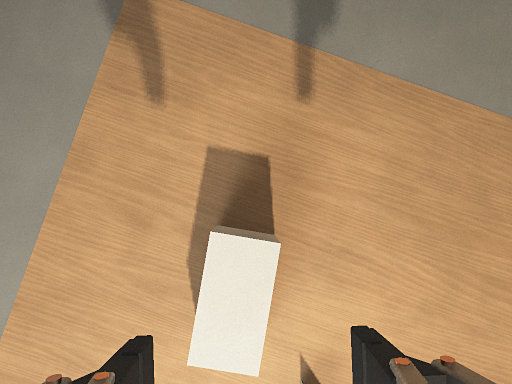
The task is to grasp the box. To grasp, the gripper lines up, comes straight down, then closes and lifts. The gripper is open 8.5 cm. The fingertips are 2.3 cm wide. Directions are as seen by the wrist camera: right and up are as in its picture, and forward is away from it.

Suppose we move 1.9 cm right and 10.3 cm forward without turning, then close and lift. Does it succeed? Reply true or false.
false

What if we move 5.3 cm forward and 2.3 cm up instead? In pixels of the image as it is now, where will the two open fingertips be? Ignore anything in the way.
(182, 278) and (325, 272)
